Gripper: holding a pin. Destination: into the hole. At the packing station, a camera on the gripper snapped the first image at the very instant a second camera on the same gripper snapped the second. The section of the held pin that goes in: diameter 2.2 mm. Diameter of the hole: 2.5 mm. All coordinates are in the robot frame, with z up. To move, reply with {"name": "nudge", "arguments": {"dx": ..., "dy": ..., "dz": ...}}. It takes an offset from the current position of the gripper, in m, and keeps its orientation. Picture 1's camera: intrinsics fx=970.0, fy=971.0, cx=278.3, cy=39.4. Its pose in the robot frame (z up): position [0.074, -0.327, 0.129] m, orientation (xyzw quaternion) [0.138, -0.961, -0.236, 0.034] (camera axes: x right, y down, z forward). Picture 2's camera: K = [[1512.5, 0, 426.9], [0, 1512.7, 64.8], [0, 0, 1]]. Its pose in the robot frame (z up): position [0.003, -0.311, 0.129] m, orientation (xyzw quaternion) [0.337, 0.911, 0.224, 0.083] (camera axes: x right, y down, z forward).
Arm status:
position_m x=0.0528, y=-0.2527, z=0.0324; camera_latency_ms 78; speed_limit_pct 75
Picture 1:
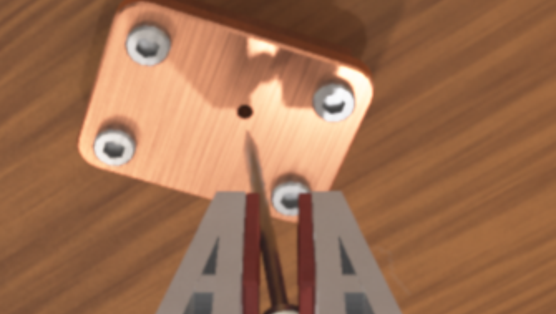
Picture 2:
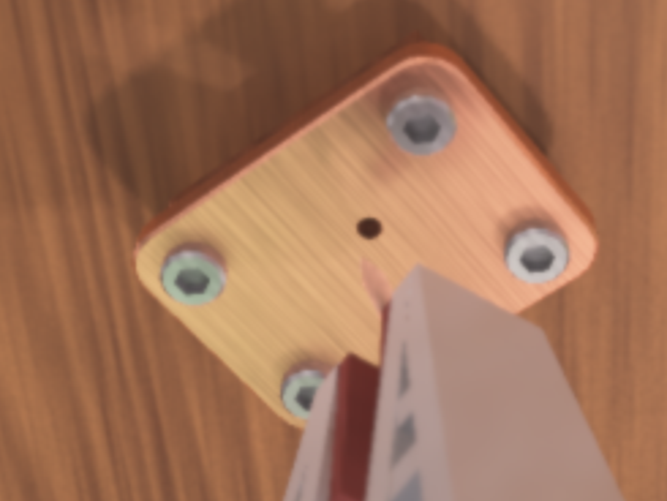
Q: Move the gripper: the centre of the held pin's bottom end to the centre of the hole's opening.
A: {"name": "nudge", "arguments": {"dx": 0.0002, "dy": 0.0009, "dz": -0.0061}}

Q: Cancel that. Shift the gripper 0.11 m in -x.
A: {"name": "nudge", "arguments": {"dx": -0.1100, "dy": 0.0000, "dz": 0.0000}}
